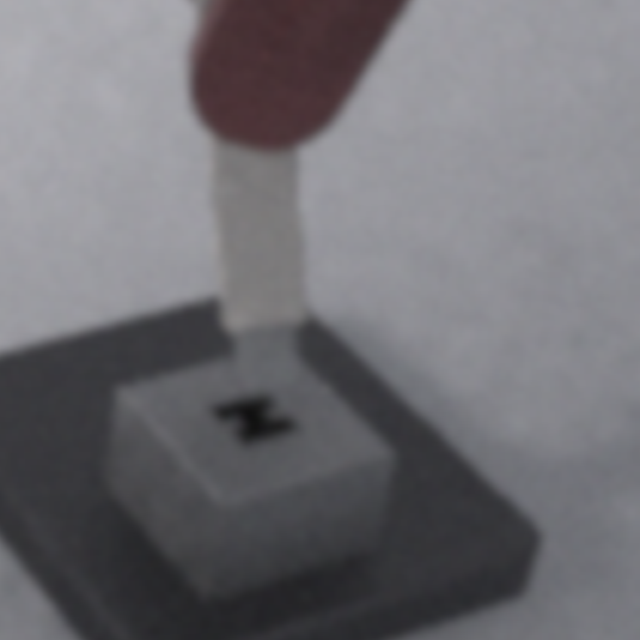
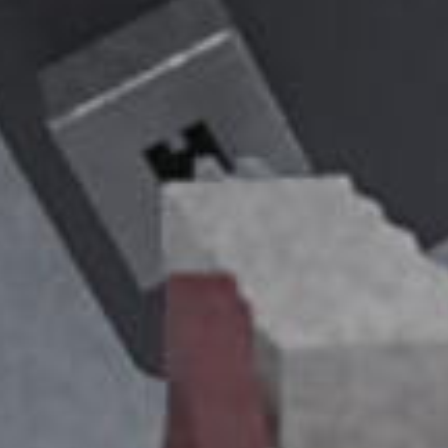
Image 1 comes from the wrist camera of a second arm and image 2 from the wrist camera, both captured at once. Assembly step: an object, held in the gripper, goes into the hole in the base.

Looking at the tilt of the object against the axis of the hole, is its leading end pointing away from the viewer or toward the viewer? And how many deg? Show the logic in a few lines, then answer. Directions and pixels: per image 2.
Leading end at (225, 187)
30 mm back along its center line: (323, 308)
If it were straight, that would be at (300, 388)
The difference has a component of 63.1 px toward the viewer
At about 12.75 px/mm, that's 63.1 / 12.75 = 4.9 mm
Its rear end leans asin(4.9 / 30) = 9° that way, so its leading end points away from the viewer
=> away, 9°
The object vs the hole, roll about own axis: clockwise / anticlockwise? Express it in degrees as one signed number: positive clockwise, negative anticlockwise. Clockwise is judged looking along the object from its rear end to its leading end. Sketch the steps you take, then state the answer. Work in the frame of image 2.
Across its leading end, its midline runs from (195, 188) to (255, 186)
Matched to the hole, that would run from (199, 203) to (251, 171)
So it's rolled about 28° clockwise
=> 28
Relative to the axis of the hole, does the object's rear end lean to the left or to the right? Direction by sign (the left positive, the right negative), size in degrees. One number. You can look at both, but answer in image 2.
-7
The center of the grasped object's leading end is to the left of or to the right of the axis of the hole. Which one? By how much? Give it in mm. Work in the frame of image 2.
right, 2.4 mm
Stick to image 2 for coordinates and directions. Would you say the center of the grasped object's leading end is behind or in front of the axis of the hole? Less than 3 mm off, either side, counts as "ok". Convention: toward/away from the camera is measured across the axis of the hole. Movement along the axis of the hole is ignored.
ok
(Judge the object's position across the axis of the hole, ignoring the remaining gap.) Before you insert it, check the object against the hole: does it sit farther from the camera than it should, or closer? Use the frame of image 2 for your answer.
Farther
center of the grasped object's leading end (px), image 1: (267, 377)
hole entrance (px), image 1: (254, 418)
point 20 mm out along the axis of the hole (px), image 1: (285, 242)
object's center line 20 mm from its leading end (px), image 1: (253, 194)
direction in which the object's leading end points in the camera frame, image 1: [0.14, 0.80, 0.59]
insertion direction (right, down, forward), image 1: [-0.05, 0.77, 0.64]
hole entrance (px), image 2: (188, 163)
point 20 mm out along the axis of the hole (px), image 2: (228, 281)
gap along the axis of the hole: 2.7 mm
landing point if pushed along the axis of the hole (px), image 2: (220, 173)
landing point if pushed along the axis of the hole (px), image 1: (263, 400)
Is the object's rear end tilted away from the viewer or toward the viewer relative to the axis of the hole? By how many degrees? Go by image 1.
away, 1°
